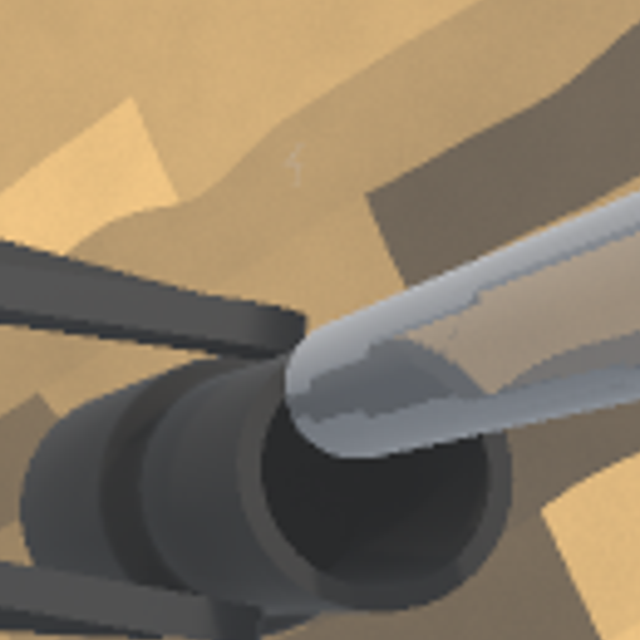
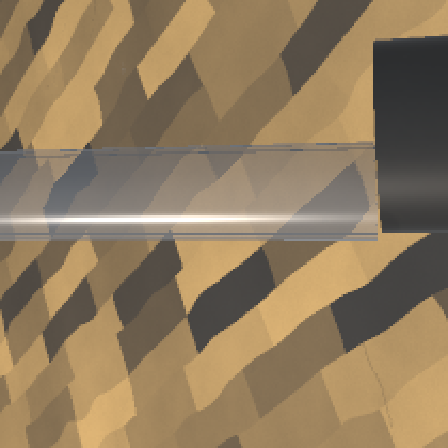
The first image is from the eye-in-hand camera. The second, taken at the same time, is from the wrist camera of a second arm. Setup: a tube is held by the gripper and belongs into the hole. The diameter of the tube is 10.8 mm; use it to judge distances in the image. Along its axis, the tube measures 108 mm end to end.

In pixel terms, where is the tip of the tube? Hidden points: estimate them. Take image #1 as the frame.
[354, 389]

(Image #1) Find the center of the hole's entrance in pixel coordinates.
[375, 471]

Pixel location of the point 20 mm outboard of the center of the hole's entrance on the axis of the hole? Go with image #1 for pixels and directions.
[470, 455]

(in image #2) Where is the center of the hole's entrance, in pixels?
[378, 136]

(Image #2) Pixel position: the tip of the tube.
[376, 191]

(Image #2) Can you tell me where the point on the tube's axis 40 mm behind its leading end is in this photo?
[25, 195]

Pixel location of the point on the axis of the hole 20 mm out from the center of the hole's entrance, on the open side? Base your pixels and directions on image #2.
[199, 142]

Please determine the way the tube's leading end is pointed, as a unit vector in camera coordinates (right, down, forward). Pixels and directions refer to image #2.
[0.95, -0.03, -0.31]

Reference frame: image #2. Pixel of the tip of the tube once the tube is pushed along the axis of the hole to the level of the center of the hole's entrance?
[380, 191]

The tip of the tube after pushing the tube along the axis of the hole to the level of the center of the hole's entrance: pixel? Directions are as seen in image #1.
[352, 389]

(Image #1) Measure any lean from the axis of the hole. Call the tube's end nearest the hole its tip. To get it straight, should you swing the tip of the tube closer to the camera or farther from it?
closer

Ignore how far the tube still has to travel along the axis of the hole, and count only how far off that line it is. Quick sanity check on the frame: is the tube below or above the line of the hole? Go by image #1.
Above

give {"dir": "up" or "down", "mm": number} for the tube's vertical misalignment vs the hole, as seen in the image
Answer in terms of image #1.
{"dir": "up", "mm": 6.5}

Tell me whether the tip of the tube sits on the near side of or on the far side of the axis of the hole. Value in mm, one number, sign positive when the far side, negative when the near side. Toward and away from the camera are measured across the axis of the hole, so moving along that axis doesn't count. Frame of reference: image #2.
-2.4

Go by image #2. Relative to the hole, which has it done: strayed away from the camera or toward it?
toward
